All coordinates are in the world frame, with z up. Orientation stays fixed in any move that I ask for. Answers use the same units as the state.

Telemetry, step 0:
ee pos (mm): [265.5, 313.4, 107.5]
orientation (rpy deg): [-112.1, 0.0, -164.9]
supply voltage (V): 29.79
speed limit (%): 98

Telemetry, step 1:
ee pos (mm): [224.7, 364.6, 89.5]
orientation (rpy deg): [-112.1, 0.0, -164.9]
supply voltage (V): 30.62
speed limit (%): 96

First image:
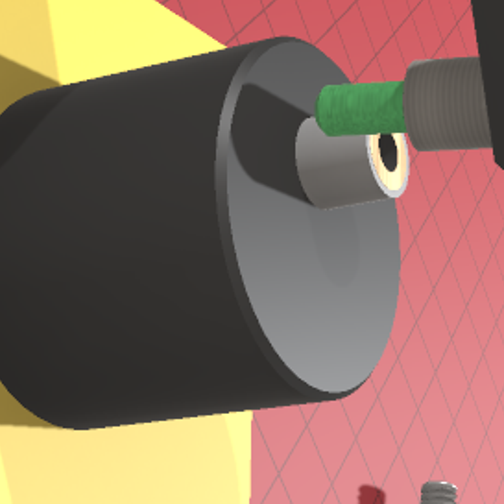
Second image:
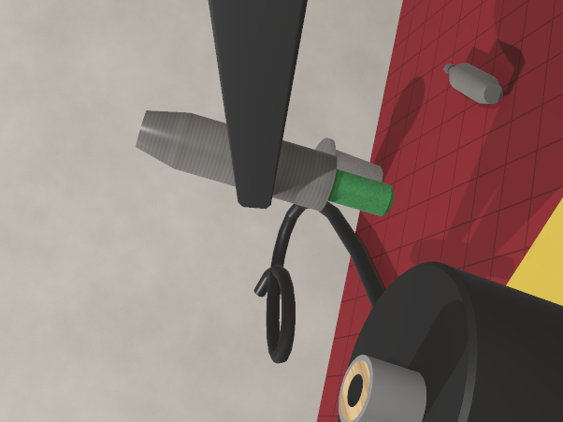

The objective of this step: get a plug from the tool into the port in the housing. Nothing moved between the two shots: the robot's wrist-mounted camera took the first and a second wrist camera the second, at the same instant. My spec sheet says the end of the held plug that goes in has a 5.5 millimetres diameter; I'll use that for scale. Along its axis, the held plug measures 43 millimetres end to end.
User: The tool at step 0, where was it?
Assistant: [265.5, 313.4, 107.5]

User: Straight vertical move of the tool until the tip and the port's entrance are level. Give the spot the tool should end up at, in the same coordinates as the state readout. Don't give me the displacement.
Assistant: [224.7, 364.6, 81.3]

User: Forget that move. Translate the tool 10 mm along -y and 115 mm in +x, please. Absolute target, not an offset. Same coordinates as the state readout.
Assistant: [339.7, 354.6, 89.5]
